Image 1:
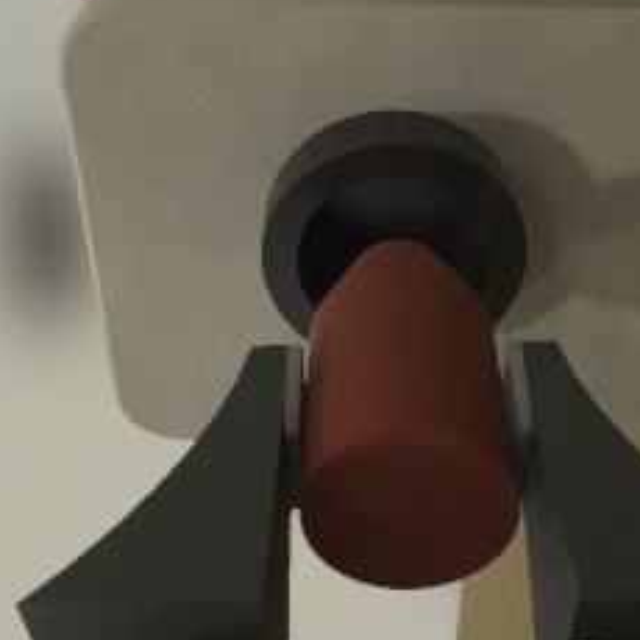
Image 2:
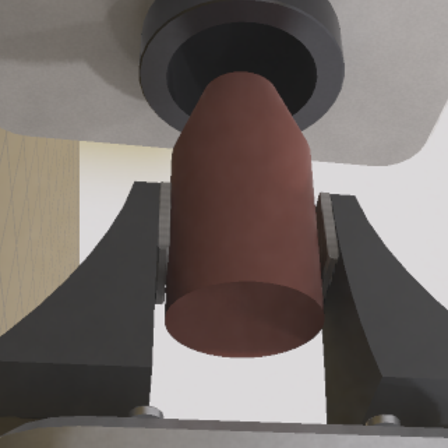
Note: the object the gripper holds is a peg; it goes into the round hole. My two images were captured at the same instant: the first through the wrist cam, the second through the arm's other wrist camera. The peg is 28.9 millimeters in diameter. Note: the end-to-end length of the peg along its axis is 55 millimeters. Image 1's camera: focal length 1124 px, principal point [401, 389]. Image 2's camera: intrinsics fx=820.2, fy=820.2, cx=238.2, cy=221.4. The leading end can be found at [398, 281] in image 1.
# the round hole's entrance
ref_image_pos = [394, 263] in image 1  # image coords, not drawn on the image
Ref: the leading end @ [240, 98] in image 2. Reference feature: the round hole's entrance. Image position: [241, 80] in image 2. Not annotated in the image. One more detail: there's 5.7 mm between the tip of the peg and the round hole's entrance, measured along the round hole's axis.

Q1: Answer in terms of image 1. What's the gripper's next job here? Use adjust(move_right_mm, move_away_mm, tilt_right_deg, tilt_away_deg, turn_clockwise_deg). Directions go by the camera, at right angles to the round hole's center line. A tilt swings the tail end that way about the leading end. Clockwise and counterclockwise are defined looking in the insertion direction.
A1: adjust(-0.5, 0.0, 0, 0, 0)
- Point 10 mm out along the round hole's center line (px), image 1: [396, 295]
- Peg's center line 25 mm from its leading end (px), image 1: [402, 372]
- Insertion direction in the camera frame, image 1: [-0.03, -0.62, 0.78]
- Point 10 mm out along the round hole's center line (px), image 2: [242, 113]
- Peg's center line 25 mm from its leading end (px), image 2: [241, 189]
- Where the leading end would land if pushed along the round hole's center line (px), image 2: [239, 80]
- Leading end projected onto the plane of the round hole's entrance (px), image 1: [397, 263]
